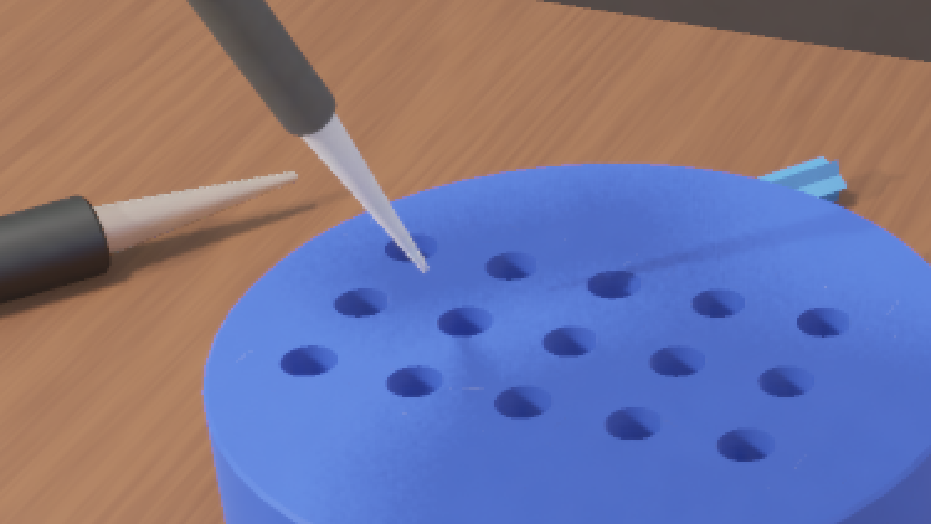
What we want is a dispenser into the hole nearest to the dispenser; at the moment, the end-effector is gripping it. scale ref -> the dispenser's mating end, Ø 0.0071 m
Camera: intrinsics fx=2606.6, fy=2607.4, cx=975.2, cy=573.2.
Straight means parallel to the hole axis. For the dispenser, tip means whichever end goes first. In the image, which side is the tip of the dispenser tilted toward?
Right

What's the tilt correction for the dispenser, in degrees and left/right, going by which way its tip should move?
19° left

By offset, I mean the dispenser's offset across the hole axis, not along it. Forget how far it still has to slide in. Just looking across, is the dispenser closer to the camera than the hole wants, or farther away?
closer

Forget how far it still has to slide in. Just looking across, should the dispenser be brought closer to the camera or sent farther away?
farther away

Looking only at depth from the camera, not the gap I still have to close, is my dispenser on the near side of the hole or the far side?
It's on the near side.

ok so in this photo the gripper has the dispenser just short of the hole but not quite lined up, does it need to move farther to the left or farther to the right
farther to the right

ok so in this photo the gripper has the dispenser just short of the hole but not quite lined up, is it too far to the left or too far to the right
too far to the left

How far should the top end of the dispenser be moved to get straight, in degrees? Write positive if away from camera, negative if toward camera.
+23°

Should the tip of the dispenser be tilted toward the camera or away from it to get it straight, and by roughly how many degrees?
Toward the camera, 23°

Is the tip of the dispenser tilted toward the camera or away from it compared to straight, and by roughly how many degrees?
Away from the camera, 23°
